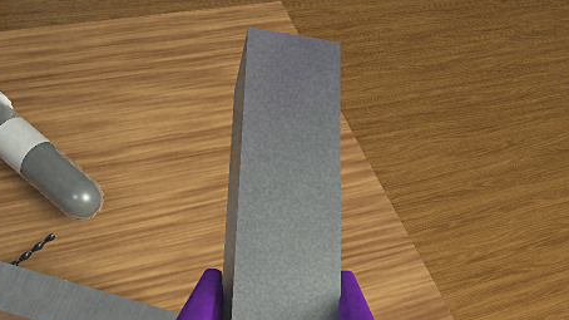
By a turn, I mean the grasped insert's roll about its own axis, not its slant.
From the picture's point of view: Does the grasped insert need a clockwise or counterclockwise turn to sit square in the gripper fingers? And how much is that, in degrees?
Counterclockwise, 12.8°
